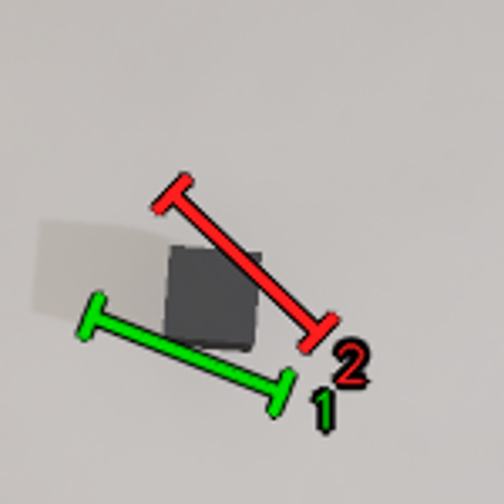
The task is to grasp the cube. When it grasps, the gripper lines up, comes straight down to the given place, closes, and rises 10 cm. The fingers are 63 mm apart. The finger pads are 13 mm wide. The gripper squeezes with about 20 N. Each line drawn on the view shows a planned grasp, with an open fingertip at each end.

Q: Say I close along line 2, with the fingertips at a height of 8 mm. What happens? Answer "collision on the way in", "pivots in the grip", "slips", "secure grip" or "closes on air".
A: slips
